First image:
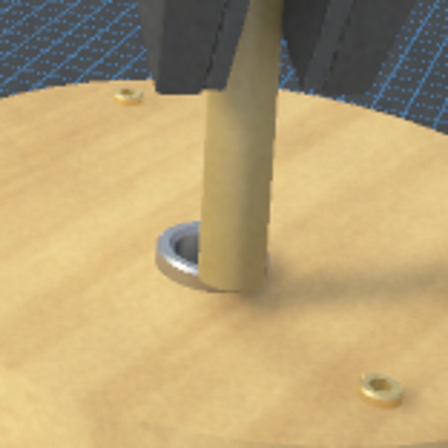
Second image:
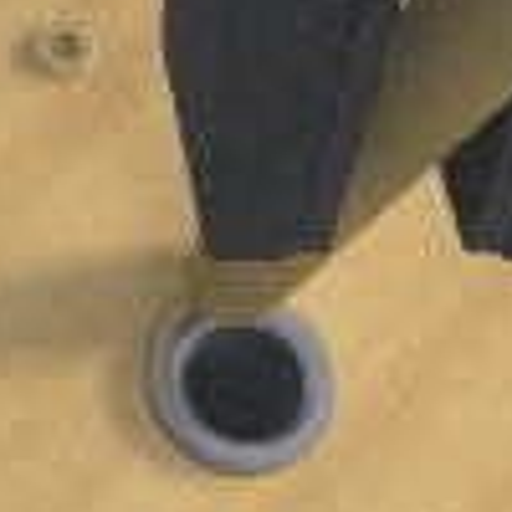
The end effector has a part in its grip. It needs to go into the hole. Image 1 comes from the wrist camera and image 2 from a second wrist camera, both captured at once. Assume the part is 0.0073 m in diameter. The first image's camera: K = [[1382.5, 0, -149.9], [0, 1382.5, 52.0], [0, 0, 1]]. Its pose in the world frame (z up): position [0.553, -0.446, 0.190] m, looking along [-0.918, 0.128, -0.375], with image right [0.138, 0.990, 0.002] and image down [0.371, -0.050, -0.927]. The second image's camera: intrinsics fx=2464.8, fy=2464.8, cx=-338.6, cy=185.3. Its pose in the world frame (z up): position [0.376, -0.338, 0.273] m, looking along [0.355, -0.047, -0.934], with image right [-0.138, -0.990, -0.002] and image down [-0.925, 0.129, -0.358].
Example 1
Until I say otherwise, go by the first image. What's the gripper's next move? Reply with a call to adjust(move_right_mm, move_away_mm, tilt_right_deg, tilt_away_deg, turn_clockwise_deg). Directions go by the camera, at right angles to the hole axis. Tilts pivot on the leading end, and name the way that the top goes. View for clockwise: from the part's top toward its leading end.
adjust(-2.5, 7.0, 3, -3, 0)
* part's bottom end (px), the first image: [231, 276]
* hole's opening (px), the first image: [212, 246]
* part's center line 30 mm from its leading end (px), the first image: [246, 20]
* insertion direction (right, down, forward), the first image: [0.00, 0.93, 0.37]
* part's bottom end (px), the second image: [233, 275]
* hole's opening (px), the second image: [245, 378]
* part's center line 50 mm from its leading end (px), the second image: [482, 24]
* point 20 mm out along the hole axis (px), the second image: [316, 286]
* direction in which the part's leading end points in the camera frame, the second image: [-0.03, 0.29, 0.96]
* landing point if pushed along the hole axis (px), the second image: [232, 277]
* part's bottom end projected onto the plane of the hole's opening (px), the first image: [231, 279]
